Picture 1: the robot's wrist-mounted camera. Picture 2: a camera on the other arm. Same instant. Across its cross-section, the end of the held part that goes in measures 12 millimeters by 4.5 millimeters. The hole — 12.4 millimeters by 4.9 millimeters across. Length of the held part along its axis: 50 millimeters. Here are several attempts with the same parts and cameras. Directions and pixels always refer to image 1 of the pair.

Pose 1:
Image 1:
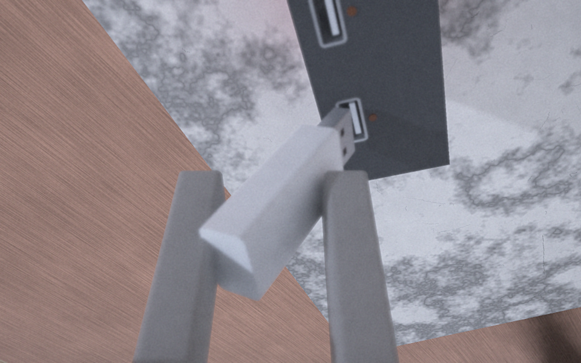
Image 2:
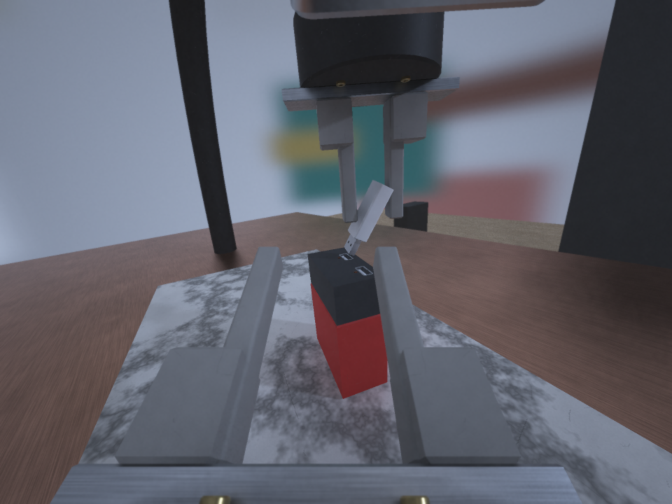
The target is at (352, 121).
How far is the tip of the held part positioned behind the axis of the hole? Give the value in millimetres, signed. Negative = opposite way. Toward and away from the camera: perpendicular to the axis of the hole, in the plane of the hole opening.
-1
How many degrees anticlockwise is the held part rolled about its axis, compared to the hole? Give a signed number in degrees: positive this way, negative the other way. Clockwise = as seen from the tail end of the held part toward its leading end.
-3.7
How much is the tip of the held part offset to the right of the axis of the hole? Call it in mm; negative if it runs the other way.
-2
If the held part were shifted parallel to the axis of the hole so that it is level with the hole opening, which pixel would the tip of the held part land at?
(343, 120)
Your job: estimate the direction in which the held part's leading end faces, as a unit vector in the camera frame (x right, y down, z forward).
[0.49, -0.56, 0.67]

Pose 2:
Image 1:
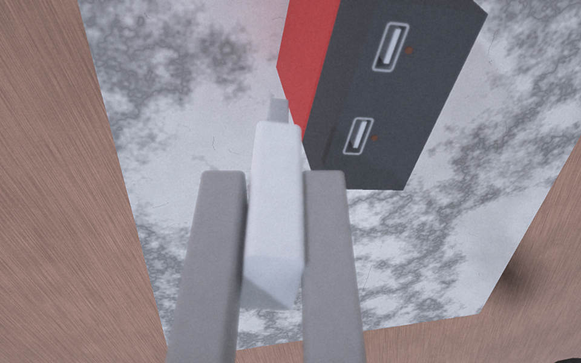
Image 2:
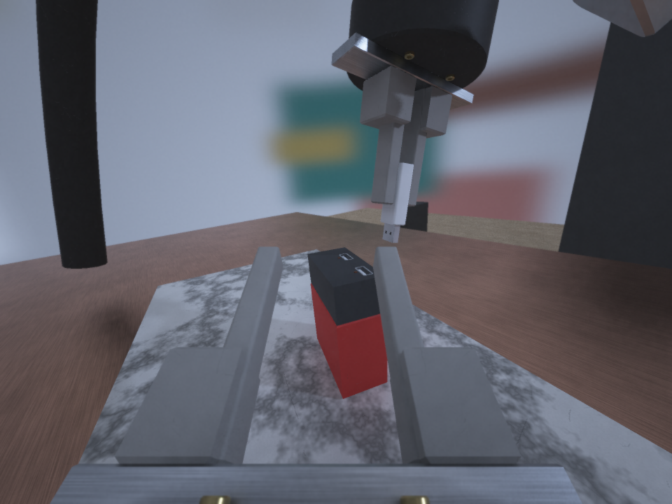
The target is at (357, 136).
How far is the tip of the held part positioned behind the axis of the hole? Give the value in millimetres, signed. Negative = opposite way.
-24
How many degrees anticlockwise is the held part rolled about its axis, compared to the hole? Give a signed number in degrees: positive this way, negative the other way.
3.2
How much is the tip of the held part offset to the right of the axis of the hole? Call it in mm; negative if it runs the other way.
-19
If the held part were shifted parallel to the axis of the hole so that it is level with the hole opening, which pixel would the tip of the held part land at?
(270, 97)
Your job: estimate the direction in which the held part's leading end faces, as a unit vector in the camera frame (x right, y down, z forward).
[0.00, -0.68, 0.73]

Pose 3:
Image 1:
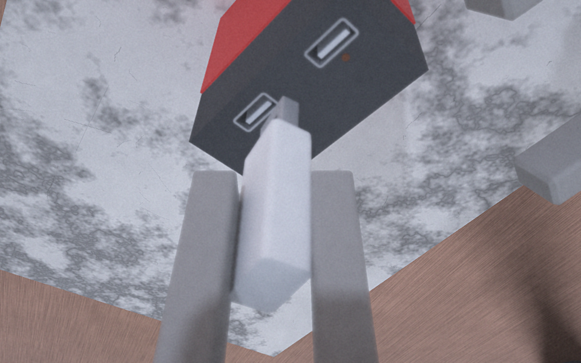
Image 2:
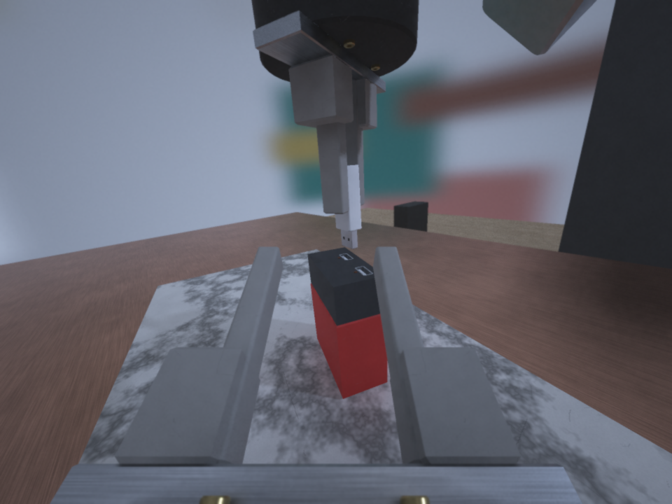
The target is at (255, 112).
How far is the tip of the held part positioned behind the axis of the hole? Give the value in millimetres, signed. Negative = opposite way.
-8
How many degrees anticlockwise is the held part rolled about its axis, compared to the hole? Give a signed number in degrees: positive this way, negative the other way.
13.3
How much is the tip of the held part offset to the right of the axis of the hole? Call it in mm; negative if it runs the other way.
6
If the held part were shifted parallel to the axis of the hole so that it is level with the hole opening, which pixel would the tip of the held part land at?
(280, 92)
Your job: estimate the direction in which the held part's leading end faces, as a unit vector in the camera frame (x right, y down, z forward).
[0.02, -0.70, 0.71]

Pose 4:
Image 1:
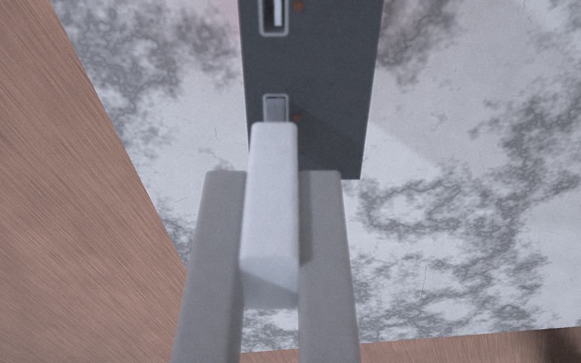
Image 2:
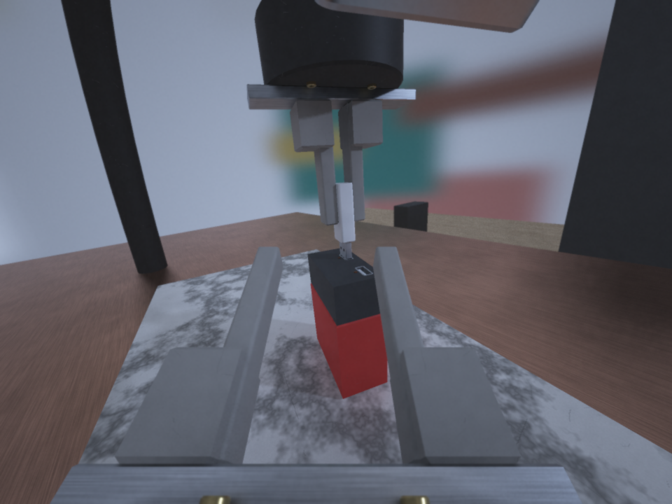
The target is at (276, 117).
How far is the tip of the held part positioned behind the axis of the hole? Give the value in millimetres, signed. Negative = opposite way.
0
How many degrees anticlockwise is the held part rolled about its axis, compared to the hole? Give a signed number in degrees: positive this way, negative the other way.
0.0
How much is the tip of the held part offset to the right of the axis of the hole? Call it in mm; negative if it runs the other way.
0
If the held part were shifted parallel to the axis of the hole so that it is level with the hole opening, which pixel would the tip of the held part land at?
(276, 117)
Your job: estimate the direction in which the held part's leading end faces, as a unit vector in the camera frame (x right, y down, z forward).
[0.00, -0.68, 0.73]
